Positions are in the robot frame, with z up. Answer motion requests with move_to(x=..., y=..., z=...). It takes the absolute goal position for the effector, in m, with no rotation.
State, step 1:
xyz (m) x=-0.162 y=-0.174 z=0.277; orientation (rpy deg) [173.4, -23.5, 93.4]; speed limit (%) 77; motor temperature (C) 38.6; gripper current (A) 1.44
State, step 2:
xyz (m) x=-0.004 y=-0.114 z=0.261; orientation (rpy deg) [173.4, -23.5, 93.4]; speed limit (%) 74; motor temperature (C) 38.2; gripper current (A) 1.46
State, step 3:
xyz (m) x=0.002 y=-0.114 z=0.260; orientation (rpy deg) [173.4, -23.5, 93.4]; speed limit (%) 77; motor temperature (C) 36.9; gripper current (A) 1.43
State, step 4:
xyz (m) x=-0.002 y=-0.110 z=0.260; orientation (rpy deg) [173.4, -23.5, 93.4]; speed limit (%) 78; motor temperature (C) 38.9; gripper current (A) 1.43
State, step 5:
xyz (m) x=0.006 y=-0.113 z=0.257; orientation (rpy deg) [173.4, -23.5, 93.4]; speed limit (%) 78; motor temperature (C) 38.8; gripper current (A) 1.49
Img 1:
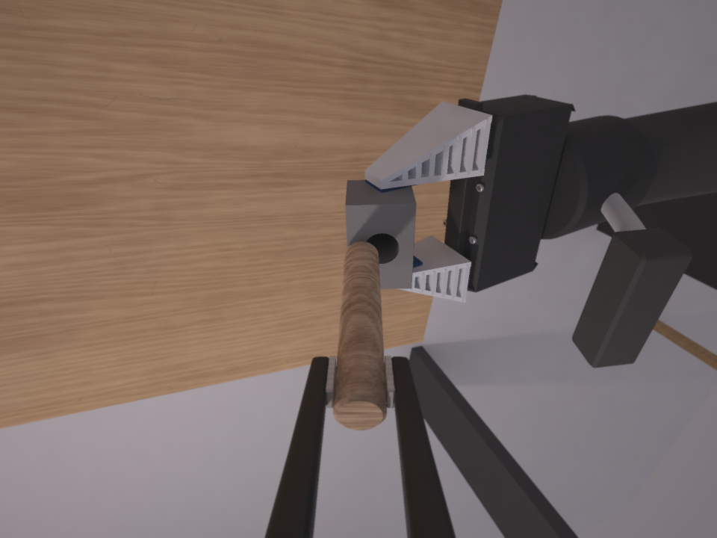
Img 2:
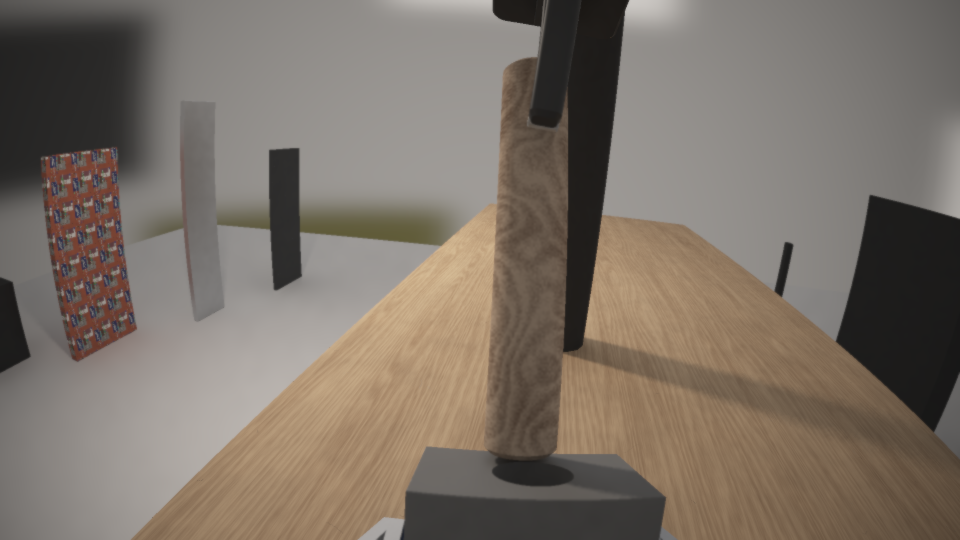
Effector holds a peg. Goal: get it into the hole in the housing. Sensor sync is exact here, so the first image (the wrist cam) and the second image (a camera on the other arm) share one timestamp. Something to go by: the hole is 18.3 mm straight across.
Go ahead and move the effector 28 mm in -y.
move_to(x=0.006, y=-0.141, z=0.257)

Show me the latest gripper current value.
1.49 A

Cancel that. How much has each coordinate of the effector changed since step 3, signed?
x=0.004 y=0.001 z=-0.003
